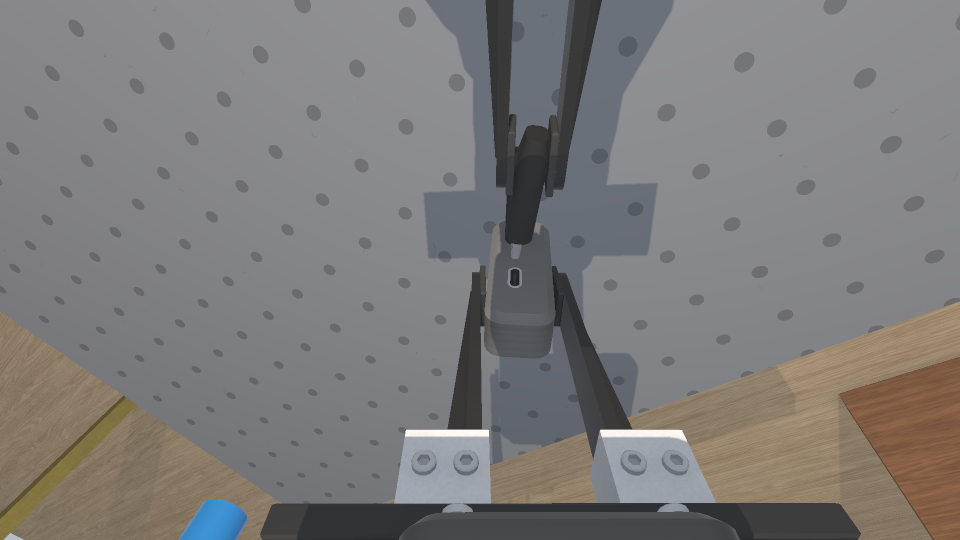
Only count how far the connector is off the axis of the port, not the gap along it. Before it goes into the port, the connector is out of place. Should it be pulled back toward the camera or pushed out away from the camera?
Pulled back
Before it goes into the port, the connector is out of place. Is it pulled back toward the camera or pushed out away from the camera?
Pushed out
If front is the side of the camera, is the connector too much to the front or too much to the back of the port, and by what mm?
Too much to the back, 1.7 mm.
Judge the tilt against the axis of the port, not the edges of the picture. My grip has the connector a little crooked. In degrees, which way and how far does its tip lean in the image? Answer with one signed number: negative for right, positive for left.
5°
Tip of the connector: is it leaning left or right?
Left.
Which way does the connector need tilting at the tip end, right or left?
Right
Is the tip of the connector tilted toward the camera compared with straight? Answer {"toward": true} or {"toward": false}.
{"toward": false}
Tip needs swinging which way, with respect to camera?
Toward the camera.
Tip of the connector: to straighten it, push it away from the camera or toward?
Toward
